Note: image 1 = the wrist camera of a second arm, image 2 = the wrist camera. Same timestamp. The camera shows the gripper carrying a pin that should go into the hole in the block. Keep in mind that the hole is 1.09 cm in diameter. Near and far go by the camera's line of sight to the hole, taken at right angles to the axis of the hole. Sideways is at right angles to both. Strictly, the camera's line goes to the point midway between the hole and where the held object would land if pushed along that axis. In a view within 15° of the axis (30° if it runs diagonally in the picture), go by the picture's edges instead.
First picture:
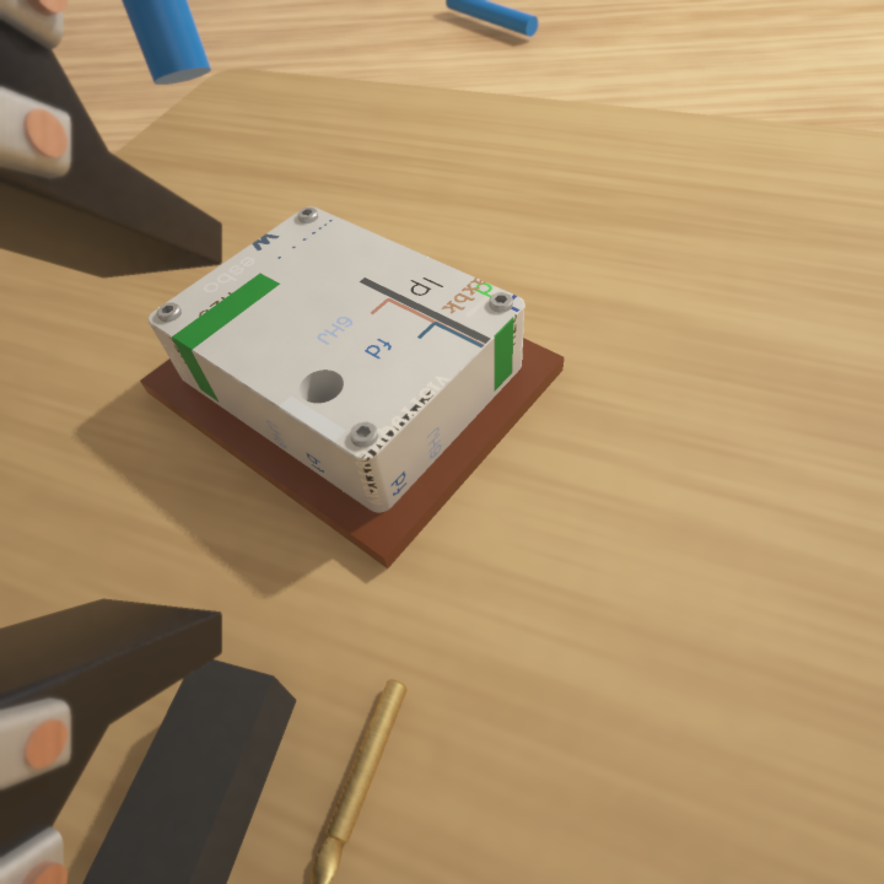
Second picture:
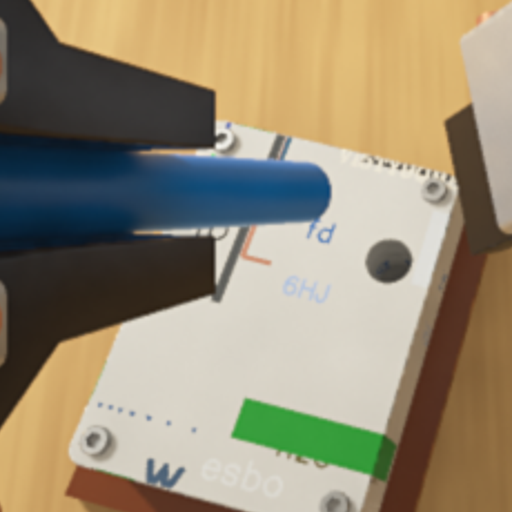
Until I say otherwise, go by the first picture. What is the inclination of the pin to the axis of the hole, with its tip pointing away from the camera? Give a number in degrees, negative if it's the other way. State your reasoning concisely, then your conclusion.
If it were straight, the pin would be seen about 70° from end-on
It's seen about 99° from end-on
Its top leans 99 - 70 = 29° away from the camera, so its tip points toward the camera
So: -29
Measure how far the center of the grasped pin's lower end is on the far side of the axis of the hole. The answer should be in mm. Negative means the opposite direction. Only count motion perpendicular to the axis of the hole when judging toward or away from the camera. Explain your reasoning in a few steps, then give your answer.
The first picture: tip at [183, 76], hole at [321, 386]
The second picture: tip at [305, 192], hole at [388, 260]
Let g be the gap along the axis, d the offset away from the first picture's camera, and s the offset to the right in the first picture
s ≈ -5.3 mm
In the first picture it looks 54.4 mm out along the axis: 0.7 g + 0.72 d + 0.02 s = 54.4
In the second picture it looks -7.5 mm across the axis (right is positive): -0.94 d - 0.34 s = -7.5
Solving: g = 67.7 mm, d = 9.9 mm
So: 9.9
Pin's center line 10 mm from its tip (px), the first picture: [156, 5]
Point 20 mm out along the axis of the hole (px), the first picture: [301, 324]
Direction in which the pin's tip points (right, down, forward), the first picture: [0.25, 0.88, 0.41]
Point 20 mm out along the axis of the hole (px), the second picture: [376, 231]
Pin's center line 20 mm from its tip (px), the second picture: [219, 192]
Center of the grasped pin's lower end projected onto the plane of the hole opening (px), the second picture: [372, 306]
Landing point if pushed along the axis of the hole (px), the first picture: [291, 366]
